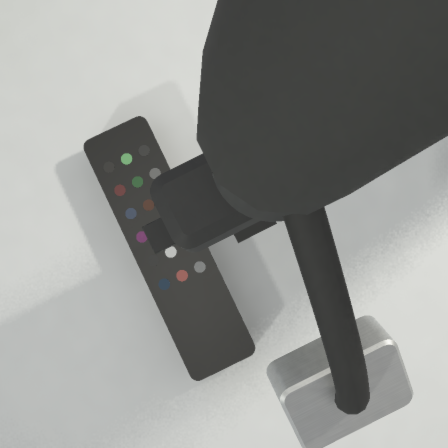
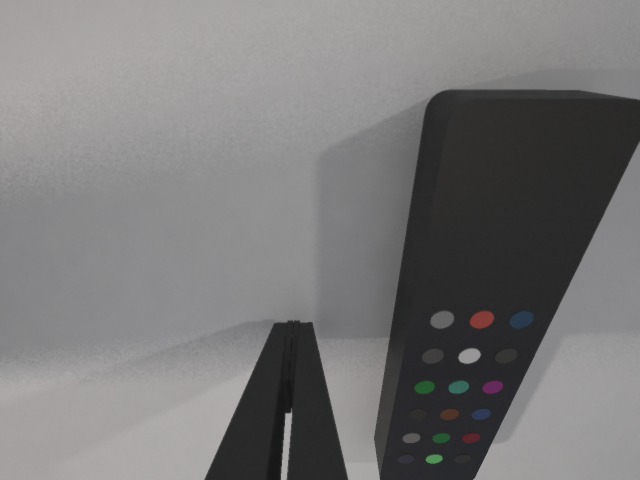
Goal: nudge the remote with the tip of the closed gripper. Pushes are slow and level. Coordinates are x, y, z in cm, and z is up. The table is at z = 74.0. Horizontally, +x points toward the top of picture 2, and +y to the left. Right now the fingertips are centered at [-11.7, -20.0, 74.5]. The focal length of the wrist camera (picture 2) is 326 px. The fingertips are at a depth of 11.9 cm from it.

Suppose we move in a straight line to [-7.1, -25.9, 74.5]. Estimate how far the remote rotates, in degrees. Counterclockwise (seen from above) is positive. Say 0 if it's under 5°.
-20

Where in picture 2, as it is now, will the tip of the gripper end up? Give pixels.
[491, 224]

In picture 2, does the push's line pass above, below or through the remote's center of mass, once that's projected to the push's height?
Above it
